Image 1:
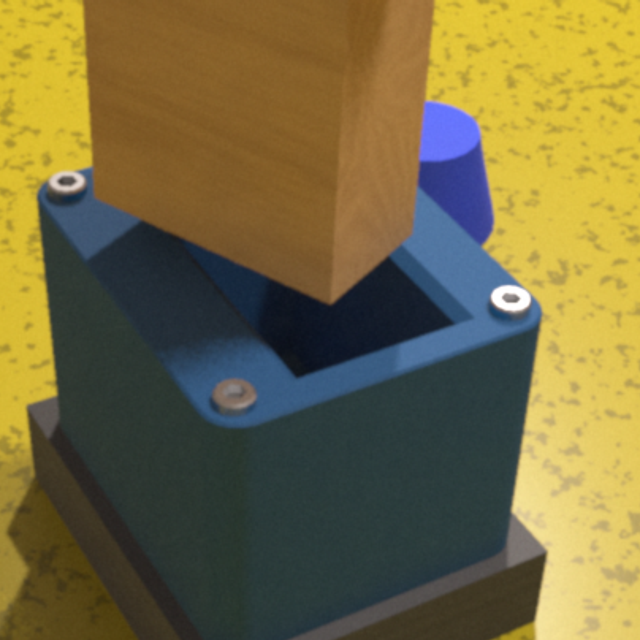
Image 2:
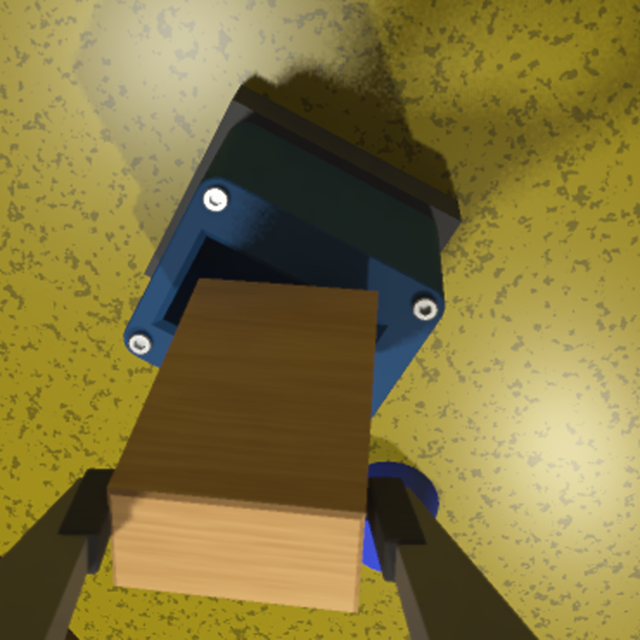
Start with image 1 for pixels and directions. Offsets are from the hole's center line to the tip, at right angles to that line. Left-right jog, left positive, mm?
-7 mm

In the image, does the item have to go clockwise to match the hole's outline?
Yes.

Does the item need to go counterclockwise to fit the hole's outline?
No
